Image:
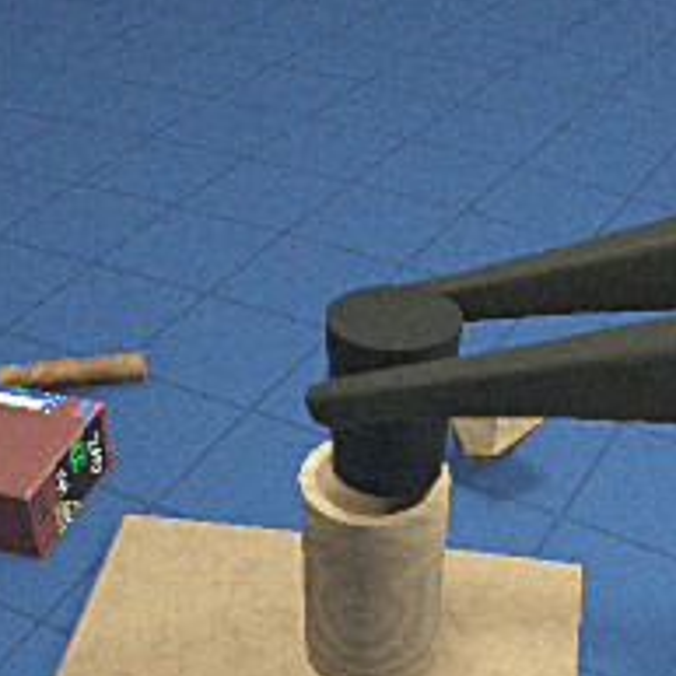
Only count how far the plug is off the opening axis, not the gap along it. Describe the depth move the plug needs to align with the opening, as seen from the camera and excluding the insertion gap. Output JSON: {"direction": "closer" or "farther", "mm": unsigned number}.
{"direction": "farther", "mm": 5}

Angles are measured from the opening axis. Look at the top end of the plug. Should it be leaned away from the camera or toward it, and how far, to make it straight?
Toward the camera, 3.2 degrees

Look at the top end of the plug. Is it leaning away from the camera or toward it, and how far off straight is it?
Away from the camera, 3.2 degrees

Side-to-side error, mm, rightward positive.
2 mm
